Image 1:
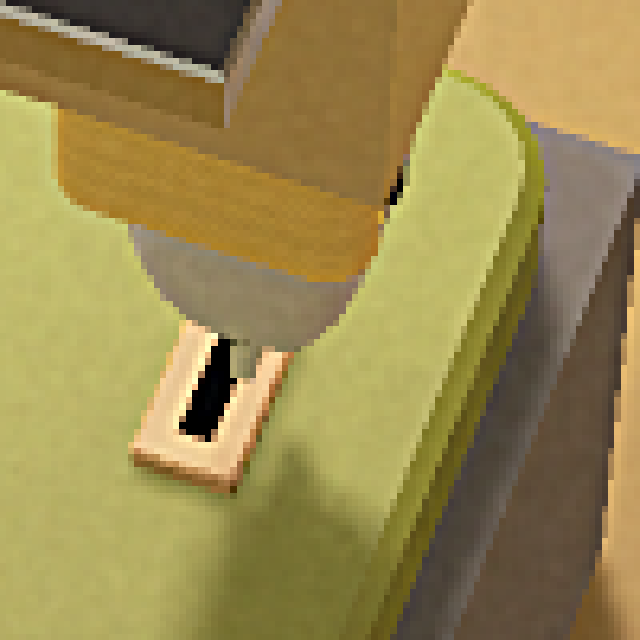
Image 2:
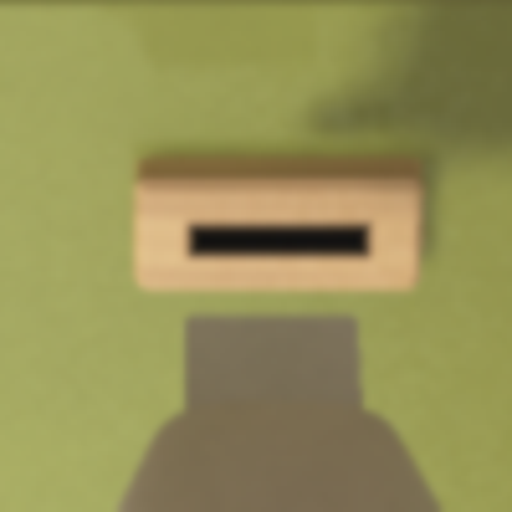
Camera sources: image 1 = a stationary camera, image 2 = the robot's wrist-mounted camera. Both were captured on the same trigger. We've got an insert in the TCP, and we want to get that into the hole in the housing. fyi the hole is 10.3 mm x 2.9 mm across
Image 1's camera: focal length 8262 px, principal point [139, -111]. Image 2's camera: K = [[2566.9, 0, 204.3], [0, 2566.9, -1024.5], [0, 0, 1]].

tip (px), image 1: [261, 334]
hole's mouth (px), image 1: [217, 382]
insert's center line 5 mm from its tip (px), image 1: [262, 299]
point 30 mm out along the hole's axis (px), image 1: [224, 167]
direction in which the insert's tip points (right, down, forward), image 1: [-0.01, 0.57, 0.82]
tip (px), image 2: [270, 325]
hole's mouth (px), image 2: [279, 240]
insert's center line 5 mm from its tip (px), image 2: [273, 414]
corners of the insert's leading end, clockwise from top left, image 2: [188, 316], [353, 315], [352, 335], [188, 336]
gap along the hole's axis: 7.7 mm
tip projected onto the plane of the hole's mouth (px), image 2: [267, 200]
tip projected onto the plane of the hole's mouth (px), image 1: [258, 388]
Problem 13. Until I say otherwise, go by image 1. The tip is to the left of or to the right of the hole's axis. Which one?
right
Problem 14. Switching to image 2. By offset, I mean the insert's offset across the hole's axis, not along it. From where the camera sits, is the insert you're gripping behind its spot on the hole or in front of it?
In front
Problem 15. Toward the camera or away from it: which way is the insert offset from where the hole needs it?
Toward
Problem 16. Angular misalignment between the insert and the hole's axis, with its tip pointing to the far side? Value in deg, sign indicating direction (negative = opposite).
0
